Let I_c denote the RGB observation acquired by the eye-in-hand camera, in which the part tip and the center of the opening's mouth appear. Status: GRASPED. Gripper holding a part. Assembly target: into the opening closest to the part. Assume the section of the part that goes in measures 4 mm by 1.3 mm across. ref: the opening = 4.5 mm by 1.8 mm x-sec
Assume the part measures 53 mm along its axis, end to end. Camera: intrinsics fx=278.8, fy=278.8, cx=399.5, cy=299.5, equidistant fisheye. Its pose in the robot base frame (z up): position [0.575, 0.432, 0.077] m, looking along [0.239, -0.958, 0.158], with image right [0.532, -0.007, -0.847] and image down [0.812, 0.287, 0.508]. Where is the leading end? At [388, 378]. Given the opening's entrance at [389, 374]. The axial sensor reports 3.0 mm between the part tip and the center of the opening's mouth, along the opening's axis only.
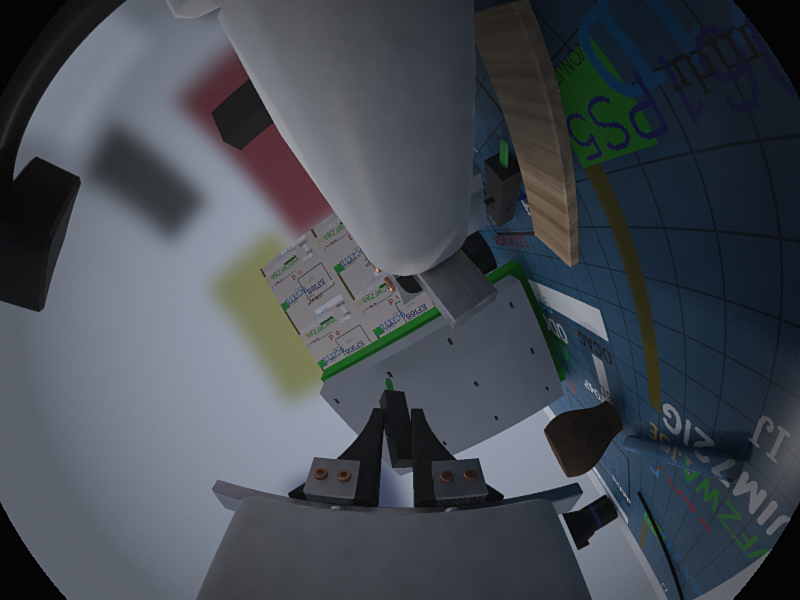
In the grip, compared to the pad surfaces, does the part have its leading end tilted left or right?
Left
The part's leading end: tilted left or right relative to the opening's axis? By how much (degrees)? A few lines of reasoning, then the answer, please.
Leading end at [388, 378]
50 mm back along its center line: [404, 457]
If it were straight, that would be at [382, 442]
The difference has a component of 23.4 px right
At about 2.37 px/mm, that's 23.4 / 2.37 = 9.9 mm
Its back end leans asin(9.9 / 50) = 11° that way, so its leading end points left
Final answer: 11 deg left
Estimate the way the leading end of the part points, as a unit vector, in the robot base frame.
[-0.30, -0.95, 0.02]
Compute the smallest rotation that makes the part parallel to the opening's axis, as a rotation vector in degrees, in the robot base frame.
[1, 0, 17]
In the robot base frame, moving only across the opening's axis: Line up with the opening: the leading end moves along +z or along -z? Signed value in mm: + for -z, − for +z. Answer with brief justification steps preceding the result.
Move right ≈ 0.9 mm, along [0.60, 0.00, -0.80]
Move farther from the camera ≈ -0.8 mm, along [0.80, 0.00, 0.60]
z: 0.9 × -0.8 + -0.8 × 0.6 = -1.2 mm
Final answer: +1.2
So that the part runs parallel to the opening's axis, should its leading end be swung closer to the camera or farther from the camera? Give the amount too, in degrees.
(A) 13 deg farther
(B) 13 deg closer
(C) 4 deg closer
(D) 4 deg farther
A
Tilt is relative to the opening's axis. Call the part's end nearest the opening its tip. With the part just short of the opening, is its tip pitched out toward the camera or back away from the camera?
Out toward the camera
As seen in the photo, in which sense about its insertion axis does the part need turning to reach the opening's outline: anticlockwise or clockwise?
clockwise
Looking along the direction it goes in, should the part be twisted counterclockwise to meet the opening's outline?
No.
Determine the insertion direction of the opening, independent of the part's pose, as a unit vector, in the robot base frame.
[0.00, -1.00, 0.00]
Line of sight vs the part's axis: 47 deg
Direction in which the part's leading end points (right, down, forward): [-0.17, -0.51, 0.85]
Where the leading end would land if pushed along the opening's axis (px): [388, 375]
